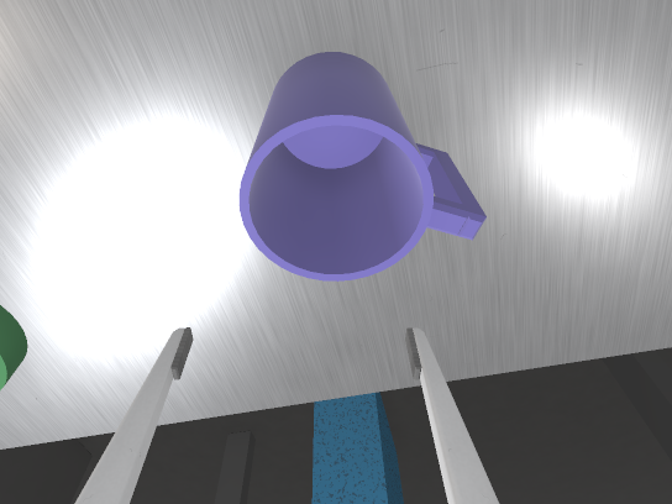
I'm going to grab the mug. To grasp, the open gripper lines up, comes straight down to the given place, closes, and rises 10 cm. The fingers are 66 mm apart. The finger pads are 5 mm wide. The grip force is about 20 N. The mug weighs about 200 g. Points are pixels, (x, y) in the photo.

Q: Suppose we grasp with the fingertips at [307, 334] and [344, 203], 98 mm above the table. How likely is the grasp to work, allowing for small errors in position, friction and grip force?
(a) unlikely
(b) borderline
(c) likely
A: a
